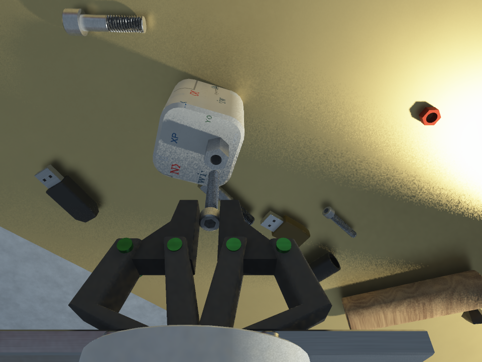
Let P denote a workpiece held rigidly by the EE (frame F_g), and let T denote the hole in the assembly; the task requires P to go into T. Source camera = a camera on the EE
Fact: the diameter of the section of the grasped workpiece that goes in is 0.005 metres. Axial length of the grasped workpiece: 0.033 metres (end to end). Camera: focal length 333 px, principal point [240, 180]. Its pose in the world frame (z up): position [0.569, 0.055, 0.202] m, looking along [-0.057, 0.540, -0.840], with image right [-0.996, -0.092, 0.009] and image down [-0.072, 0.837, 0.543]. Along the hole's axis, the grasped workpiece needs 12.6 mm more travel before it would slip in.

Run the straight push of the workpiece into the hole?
Yes. It's lined up and straight, so push it straight in.

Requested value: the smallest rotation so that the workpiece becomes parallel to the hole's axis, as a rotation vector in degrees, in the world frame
[0, 1, 0]

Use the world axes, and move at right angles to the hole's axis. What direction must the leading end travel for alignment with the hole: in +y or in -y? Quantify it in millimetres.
0.1 mm -y

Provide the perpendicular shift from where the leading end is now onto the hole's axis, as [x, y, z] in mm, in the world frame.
[0.0, -0.1, 0.0]

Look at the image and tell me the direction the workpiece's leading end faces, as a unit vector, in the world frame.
[0.01, 0.00, -1.00]

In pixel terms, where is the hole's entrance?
[215, 159]

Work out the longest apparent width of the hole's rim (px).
12

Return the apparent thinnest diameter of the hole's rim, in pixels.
10

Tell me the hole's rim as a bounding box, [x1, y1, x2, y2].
[210, 154, 221, 164]

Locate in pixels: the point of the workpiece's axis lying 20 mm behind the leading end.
[211, 201]

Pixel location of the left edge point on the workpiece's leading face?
[208, 173]

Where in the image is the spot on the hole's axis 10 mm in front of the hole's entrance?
[214, 170]

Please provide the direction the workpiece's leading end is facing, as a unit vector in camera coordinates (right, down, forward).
[-0.02, -0.54, 0.84]

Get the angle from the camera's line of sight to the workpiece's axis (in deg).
32

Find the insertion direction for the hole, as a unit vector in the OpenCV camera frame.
[-0.01, -0.54, 0.84]

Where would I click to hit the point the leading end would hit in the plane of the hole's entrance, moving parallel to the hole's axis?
[215, 160]

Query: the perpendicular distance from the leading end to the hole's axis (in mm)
0.1
